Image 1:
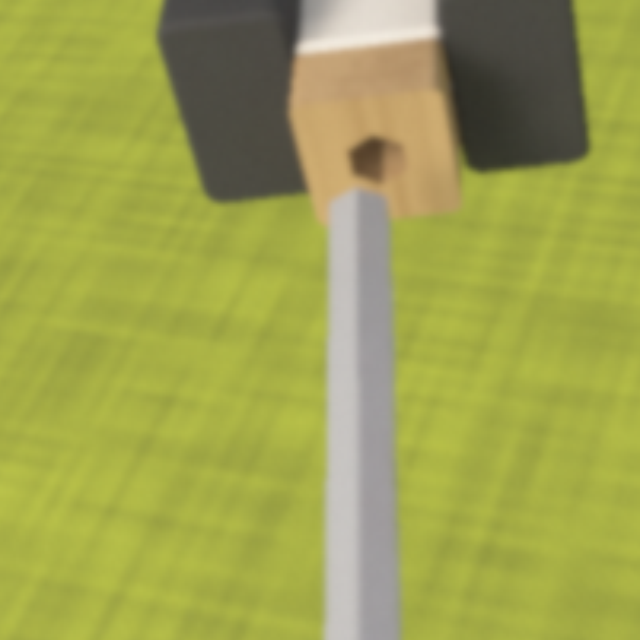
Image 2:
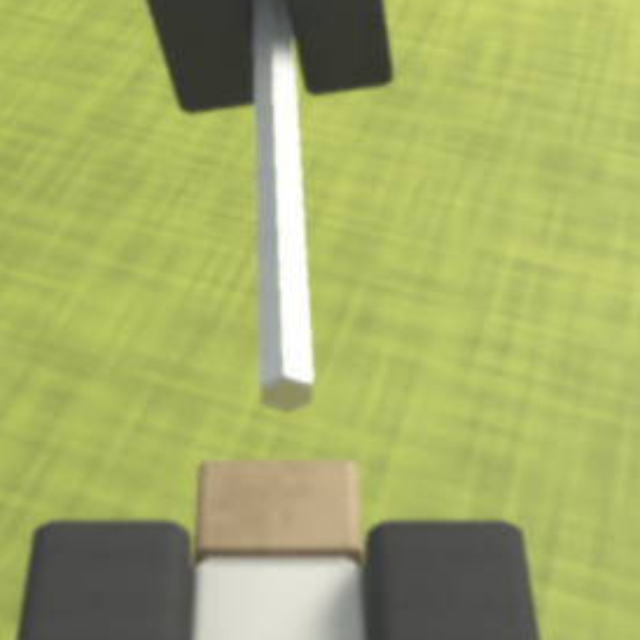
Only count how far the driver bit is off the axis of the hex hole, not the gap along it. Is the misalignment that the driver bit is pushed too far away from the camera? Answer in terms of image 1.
No
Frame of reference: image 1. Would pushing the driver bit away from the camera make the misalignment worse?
No
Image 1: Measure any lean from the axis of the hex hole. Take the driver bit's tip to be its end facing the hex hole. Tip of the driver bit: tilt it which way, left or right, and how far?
2.0° to the right
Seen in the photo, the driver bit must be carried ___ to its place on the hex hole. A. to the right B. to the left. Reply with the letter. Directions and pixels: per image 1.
A
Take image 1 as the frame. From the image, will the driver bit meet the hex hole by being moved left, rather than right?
No
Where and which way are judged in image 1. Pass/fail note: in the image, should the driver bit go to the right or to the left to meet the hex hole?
To the right
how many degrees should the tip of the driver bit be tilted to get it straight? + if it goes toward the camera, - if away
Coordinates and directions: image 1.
-2.7°
